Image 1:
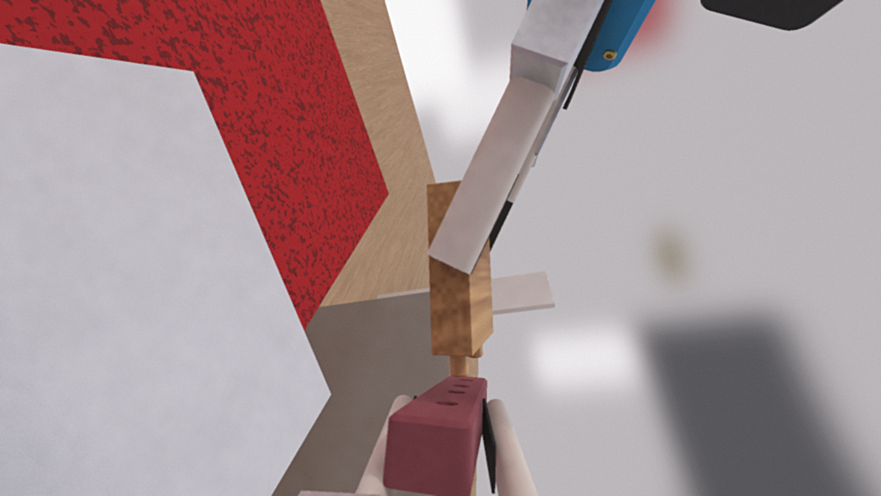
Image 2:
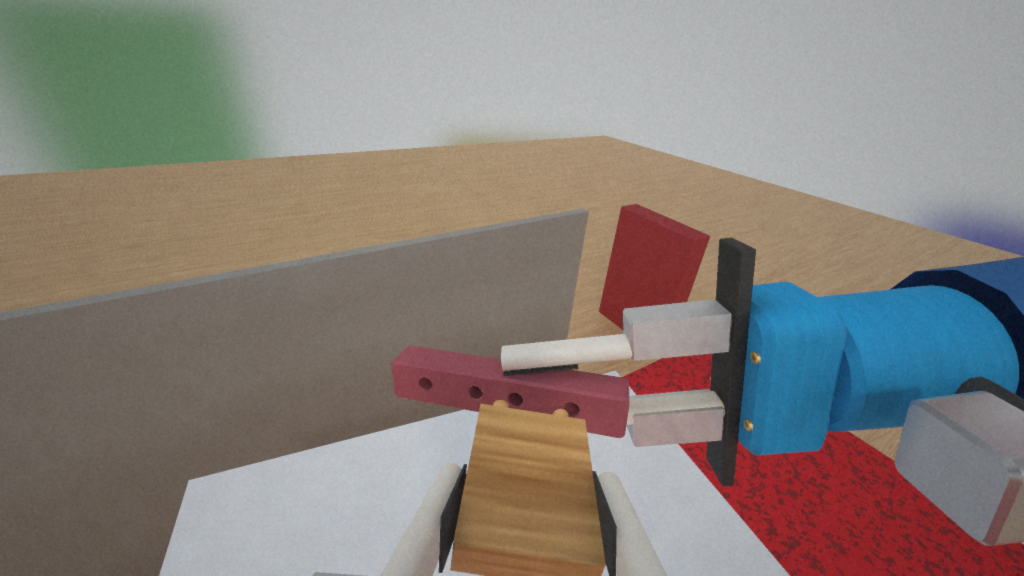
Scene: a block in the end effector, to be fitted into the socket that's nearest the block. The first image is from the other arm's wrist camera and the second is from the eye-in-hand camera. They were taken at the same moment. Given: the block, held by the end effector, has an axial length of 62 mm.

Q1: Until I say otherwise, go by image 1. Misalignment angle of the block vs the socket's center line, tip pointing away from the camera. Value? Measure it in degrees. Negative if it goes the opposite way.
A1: 11

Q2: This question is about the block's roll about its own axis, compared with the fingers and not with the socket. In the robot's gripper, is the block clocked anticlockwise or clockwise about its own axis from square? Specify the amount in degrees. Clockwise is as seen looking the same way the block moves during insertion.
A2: 8° clockwise

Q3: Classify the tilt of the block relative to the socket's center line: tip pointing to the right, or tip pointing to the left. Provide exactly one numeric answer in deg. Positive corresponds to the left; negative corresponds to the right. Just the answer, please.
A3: -5

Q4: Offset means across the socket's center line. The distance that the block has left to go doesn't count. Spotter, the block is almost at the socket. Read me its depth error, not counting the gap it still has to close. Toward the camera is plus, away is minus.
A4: -3 mm

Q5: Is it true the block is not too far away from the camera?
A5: No

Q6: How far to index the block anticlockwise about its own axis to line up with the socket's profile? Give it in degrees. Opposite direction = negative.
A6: 8
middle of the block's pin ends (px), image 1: [467, 364]
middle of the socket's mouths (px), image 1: [451, 396]
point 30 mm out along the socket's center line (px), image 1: [456, 309]
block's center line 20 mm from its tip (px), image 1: [465, 309]
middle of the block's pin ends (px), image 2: [530, 409]
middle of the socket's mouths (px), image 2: [542, 404]
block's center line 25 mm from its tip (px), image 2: [529, 458]
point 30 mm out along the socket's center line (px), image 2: [528, 453]
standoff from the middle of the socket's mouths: 11 mm
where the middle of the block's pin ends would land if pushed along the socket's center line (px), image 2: [535, 394]
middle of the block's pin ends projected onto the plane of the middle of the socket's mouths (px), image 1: [466, 396]

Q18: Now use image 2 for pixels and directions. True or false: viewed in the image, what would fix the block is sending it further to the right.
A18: True

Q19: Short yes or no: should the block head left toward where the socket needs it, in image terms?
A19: No
